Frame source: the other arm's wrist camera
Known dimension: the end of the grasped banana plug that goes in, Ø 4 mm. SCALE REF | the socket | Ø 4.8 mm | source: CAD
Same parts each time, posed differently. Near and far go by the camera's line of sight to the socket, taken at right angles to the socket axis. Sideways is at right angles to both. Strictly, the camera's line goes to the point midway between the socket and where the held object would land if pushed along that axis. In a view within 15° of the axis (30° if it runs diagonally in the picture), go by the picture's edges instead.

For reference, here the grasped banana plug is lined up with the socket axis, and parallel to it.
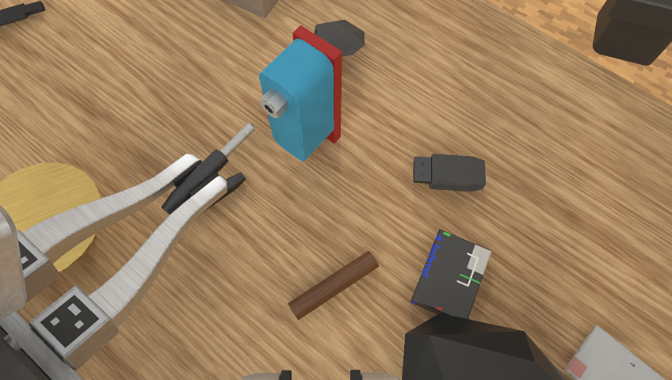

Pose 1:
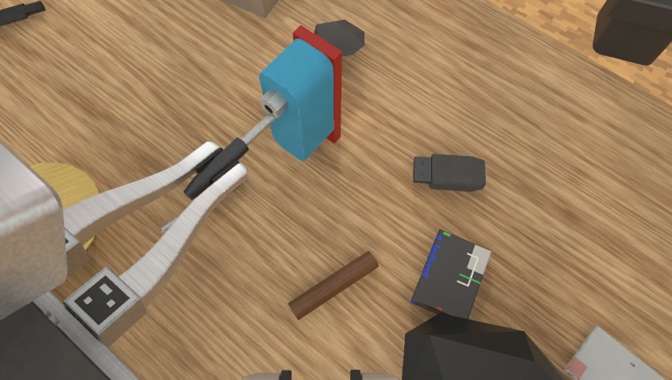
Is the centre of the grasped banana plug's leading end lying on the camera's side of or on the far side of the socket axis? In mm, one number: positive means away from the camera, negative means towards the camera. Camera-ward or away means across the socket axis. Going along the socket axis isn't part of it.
+2.3

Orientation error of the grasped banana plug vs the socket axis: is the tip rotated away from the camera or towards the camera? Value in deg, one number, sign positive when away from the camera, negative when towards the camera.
-1
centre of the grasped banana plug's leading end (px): [272, 115]

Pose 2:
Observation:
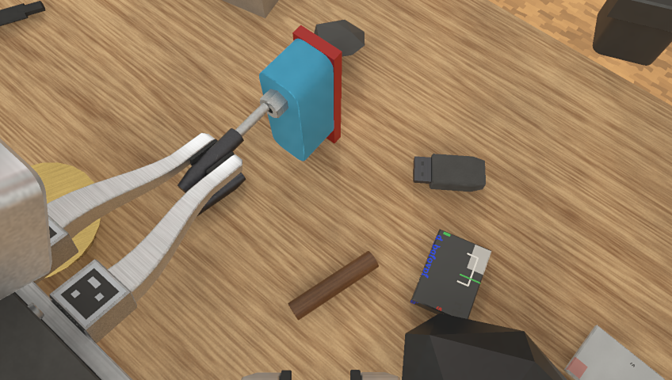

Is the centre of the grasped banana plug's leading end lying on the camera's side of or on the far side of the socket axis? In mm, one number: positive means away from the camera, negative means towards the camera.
-2.7

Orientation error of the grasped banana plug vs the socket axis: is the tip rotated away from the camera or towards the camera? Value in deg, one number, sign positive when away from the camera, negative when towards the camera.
0
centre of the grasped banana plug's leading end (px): [266, 105]

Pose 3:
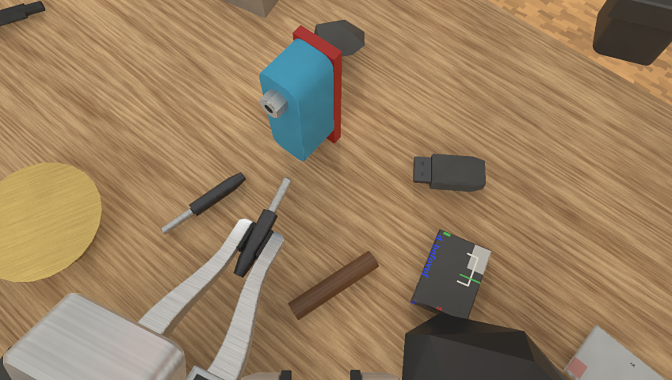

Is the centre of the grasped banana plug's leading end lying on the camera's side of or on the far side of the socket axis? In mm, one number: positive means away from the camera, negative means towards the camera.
+20.5
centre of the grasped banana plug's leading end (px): [288, 178]

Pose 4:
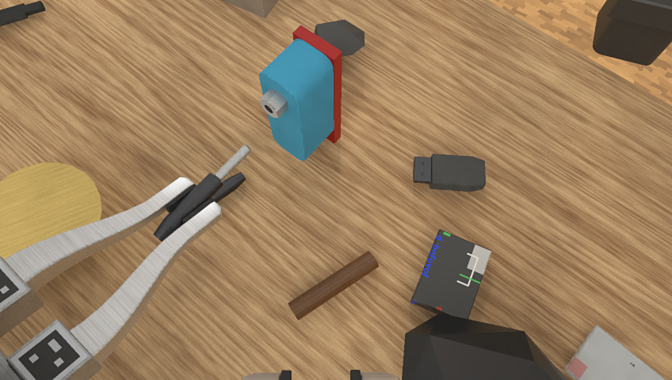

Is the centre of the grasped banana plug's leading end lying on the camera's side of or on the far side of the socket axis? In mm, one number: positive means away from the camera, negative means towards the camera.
-6.2

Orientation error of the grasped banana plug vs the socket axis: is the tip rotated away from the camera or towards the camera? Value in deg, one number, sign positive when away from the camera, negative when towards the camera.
0
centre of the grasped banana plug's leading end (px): [248, 147]
